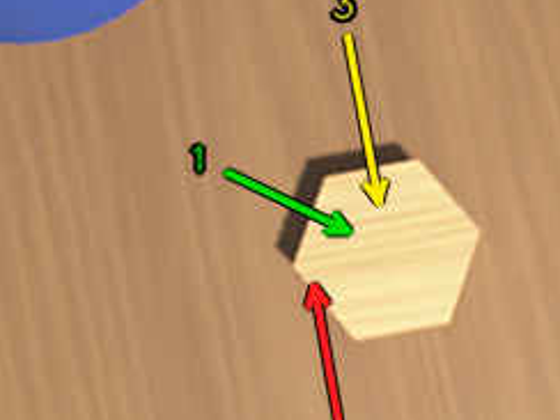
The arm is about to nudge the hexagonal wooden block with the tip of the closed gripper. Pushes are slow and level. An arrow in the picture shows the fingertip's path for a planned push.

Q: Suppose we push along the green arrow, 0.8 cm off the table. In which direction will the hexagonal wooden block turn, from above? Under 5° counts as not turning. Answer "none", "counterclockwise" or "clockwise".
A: none

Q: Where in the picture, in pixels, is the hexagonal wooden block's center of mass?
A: [387, 251]

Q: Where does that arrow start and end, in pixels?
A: From [227, 172] to [348, 231]
